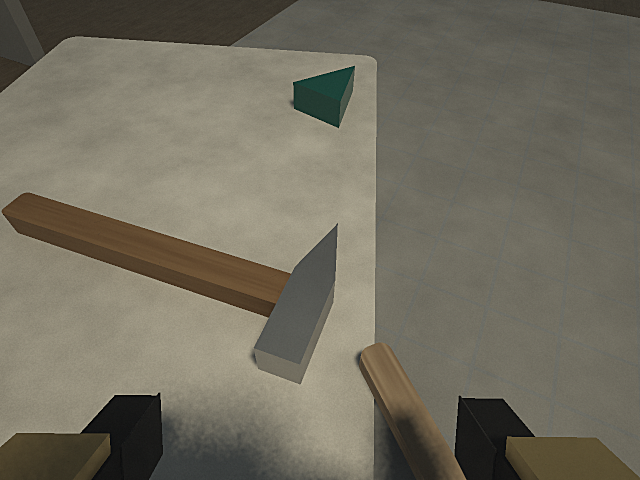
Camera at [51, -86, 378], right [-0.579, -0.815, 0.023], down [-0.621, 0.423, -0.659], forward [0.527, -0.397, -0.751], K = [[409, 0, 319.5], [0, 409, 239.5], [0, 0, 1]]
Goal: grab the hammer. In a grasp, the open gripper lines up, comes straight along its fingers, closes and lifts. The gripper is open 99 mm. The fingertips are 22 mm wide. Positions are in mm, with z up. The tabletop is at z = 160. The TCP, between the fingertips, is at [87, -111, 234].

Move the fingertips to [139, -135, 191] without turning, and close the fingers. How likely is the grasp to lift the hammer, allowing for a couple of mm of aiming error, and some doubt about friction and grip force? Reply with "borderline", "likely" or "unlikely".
borderline

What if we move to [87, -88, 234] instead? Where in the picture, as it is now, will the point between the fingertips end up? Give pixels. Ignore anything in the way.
[247, 470]
